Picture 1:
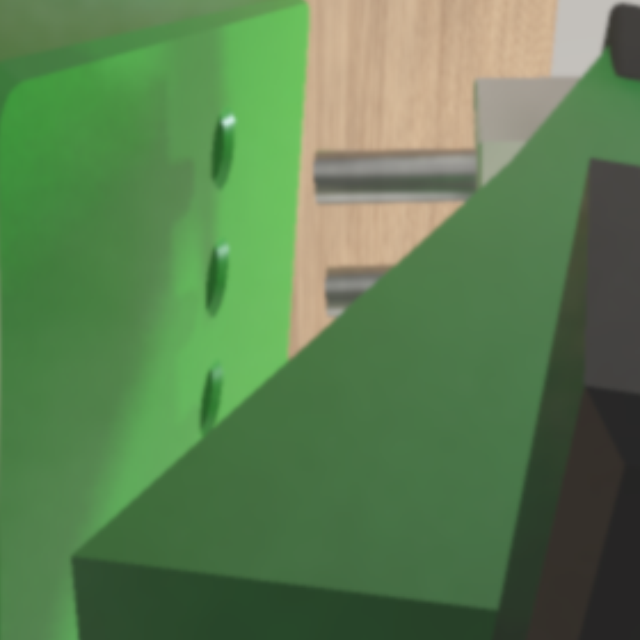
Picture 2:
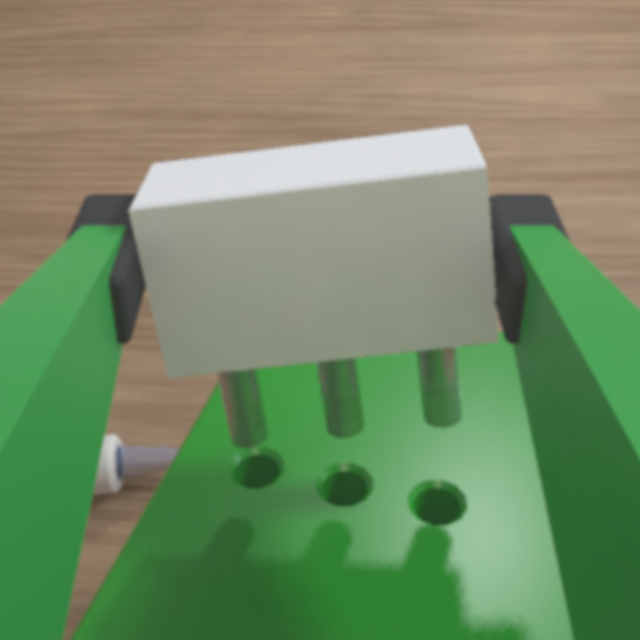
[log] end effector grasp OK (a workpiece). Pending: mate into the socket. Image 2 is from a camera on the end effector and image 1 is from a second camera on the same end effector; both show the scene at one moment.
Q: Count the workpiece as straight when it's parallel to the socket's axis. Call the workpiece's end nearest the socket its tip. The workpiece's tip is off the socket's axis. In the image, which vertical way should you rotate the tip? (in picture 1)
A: Up

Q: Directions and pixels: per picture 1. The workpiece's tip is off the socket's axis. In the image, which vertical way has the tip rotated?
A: Down
